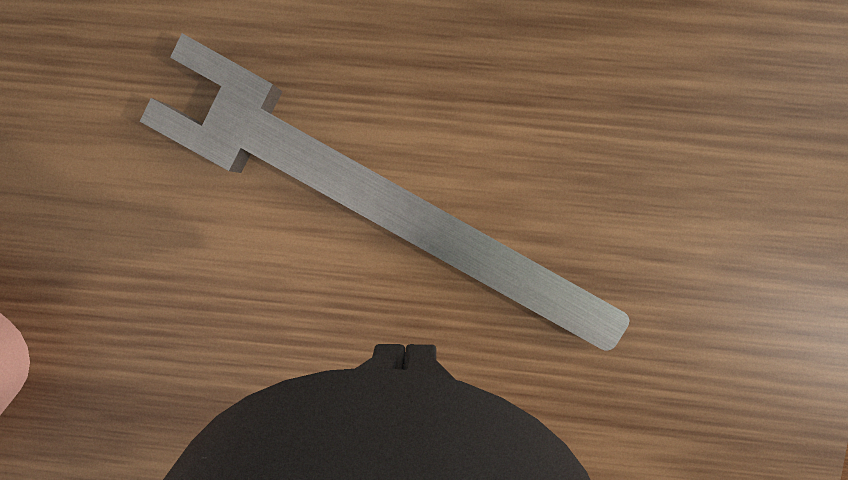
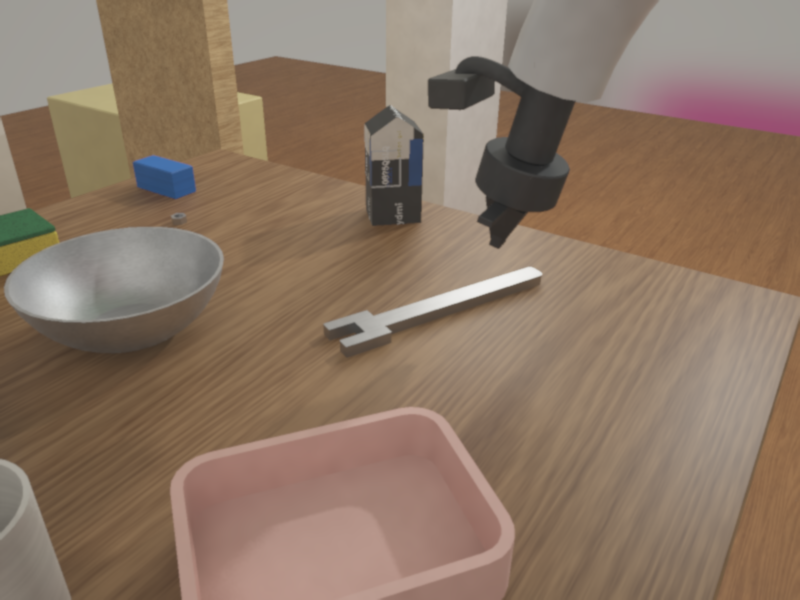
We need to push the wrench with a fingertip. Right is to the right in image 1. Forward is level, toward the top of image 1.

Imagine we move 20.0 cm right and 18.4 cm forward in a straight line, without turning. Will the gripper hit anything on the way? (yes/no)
yes
